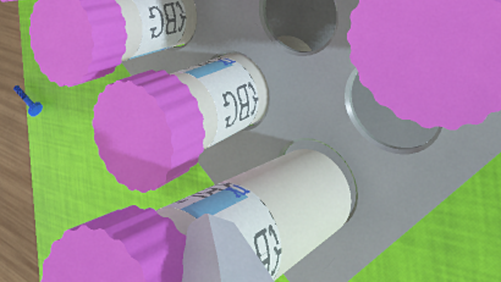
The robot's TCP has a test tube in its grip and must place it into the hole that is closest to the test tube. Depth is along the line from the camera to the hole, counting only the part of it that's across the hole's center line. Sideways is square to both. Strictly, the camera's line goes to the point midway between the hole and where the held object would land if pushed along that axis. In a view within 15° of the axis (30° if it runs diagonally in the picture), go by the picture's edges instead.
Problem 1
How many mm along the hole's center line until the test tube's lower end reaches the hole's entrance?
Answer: 4.1 mm
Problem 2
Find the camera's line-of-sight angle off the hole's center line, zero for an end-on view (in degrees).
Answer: 34.6
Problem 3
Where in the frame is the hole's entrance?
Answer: x=314, y=182
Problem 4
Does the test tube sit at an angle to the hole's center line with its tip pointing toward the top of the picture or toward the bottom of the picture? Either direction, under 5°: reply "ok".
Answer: ok
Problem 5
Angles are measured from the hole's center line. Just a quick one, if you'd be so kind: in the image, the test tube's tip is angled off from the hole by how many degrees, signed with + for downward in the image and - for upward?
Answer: +3.9°
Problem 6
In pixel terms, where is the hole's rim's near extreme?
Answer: x=341, y=160
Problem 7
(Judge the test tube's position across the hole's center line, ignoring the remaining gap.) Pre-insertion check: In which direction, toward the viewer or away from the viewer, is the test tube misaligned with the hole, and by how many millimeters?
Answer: Toward the viewer, 0.9 mm
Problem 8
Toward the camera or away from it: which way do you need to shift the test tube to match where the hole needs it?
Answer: Away
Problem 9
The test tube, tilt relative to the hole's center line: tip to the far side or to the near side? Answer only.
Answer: far side
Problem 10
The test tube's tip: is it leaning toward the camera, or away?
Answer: away
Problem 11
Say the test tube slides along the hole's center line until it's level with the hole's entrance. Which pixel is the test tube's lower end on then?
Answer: x=319, y=184
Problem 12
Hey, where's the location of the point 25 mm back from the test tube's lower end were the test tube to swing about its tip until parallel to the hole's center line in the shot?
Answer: x=261, y=233
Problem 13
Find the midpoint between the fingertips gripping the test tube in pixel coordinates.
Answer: x=160, y=252
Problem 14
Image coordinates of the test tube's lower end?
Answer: x=312, y=190
